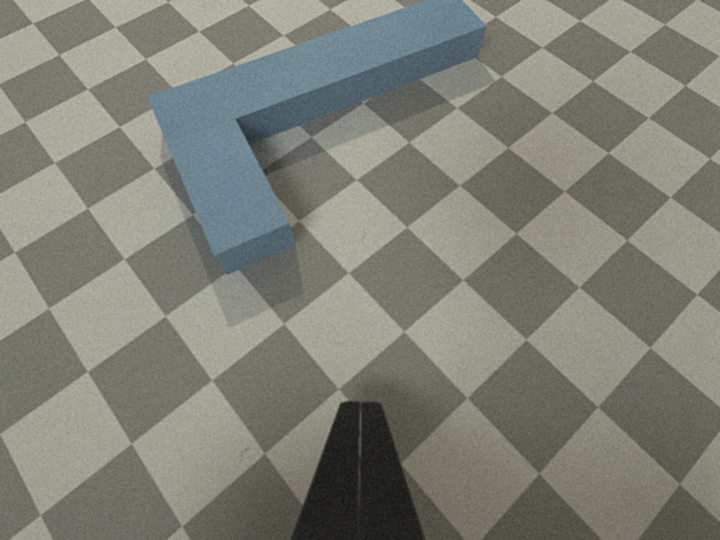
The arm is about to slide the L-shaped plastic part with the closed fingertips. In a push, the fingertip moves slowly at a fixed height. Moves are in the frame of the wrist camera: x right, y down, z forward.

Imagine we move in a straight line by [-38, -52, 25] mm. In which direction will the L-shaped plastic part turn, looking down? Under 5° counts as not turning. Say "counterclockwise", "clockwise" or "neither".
clockwise
